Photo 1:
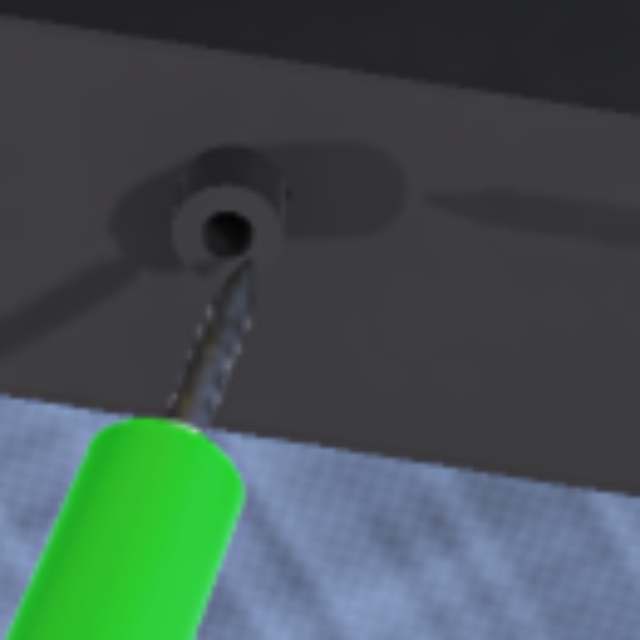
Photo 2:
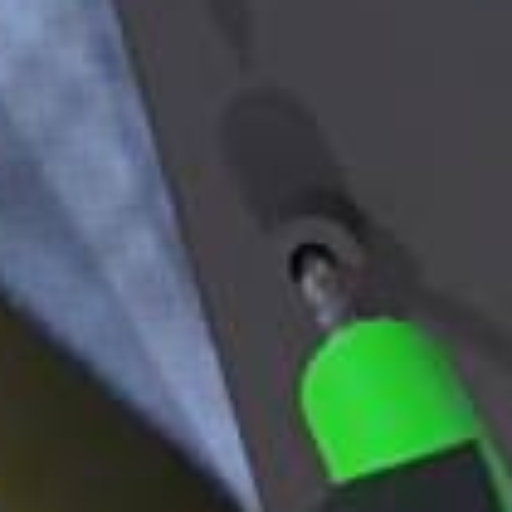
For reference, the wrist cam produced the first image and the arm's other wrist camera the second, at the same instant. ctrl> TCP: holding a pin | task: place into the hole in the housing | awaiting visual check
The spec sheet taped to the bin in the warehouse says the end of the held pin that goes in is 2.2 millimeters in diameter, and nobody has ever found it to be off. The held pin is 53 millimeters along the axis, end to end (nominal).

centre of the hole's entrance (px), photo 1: x=227, y=234
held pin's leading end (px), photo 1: x=251, y=259
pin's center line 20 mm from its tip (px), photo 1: x=138, y=542
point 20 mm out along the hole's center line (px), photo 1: x=203, y=440
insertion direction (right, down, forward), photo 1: [0.08, -0.42, 0.90]
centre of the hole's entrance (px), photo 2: x=312, y=266
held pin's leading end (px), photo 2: x=309, y=252
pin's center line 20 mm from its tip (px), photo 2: x=395, y=428
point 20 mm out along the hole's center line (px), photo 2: x=279, y=405
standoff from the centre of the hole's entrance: 1.7 mm
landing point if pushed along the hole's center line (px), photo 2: x=311, y=242
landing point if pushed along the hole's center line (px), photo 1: x=252, y=243

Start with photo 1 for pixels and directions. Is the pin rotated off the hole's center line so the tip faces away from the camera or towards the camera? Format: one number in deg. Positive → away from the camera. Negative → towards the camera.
-15

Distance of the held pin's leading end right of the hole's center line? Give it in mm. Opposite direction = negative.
1.4

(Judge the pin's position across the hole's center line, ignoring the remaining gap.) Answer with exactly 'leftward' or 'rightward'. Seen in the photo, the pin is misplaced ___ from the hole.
rightward

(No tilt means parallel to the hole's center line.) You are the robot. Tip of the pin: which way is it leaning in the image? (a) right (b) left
a

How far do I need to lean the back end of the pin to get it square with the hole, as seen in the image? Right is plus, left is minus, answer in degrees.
11°
